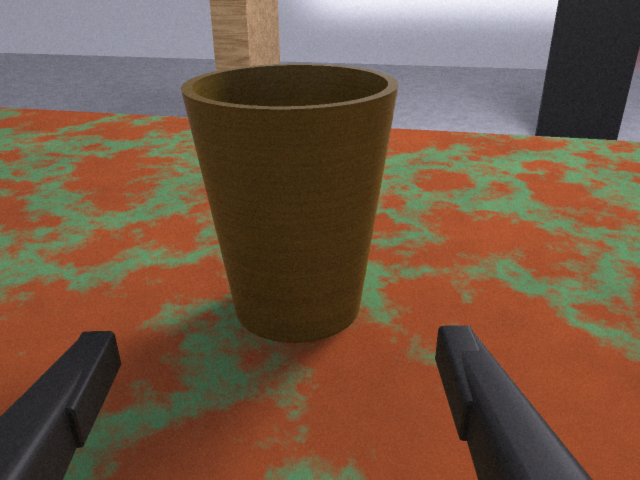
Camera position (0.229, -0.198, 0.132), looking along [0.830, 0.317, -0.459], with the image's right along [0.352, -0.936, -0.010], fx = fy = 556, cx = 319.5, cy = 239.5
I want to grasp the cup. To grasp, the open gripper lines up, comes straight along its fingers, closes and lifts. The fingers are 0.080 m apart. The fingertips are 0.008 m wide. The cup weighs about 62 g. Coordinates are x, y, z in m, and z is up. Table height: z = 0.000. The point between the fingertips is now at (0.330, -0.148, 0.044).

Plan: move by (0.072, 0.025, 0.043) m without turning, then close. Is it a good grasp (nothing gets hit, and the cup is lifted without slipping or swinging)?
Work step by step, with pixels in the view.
Open fingertips: (175, 104) and (411, 101)
Their height above the table: 0.087 m
Way in: clear.
The fingers overlap it by 0.030 m from their tips.
Width at the pads: 0.070 m
Once gripped, the pads press on it about 20° from head-on.
Weight: about 62 g
Center of mass: (294, 209)
The pads can hold that.
Answer: Yes.

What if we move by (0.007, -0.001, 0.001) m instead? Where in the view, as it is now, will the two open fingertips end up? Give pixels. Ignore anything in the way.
(138, 328) and (443, 323)

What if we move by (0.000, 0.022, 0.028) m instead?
(24, 236) and (356, 231)

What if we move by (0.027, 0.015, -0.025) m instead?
(149, 350) and (399, 346)

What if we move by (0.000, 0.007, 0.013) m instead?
(86, 298) and (413, 293)
